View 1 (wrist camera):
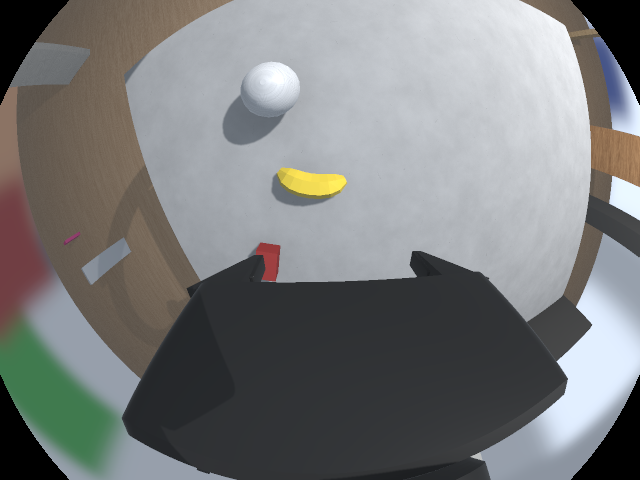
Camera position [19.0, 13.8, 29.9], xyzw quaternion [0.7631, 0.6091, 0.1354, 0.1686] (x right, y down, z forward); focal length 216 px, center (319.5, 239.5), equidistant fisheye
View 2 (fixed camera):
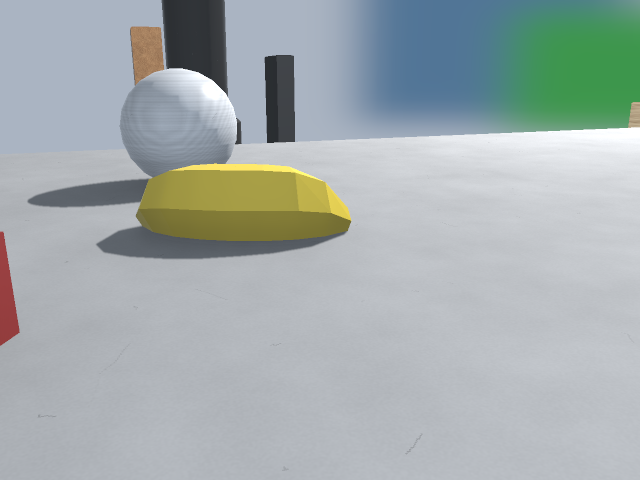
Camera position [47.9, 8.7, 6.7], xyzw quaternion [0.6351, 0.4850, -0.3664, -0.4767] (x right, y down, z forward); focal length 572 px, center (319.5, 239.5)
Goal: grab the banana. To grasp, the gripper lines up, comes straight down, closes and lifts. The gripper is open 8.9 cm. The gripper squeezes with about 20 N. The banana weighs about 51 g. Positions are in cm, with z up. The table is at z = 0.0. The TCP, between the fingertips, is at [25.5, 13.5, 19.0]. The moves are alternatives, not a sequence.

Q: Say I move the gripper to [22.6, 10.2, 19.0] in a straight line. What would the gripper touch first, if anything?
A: Nothing

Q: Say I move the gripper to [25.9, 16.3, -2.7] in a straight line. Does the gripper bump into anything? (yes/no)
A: yes

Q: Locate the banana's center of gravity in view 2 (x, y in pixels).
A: [237, 203]

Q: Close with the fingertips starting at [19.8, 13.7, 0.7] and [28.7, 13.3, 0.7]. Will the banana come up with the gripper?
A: Yes

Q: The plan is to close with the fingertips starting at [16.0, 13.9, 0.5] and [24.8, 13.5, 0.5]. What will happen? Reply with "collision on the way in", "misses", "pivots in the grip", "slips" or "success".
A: collision on the way in

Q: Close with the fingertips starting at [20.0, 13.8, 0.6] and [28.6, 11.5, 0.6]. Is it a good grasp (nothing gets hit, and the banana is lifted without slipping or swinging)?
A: Yes
